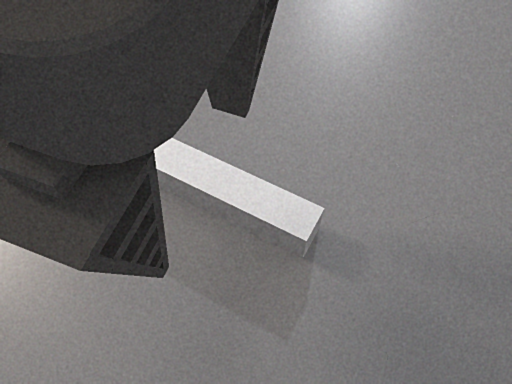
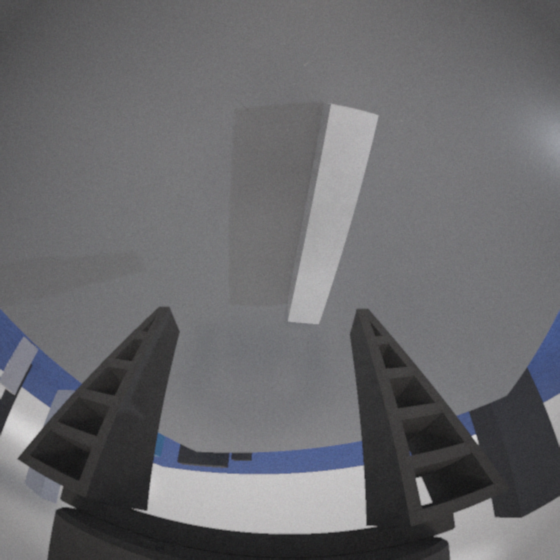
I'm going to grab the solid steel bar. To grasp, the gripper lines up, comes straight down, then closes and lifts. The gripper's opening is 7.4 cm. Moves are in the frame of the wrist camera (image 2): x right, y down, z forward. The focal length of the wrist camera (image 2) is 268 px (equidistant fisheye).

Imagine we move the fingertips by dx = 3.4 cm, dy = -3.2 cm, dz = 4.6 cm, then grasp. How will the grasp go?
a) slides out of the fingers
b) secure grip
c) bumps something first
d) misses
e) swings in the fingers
b

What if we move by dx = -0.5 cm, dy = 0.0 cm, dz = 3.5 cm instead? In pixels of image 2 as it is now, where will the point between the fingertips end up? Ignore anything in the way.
(256, 312)

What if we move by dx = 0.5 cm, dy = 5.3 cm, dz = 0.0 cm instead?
(274, 437)
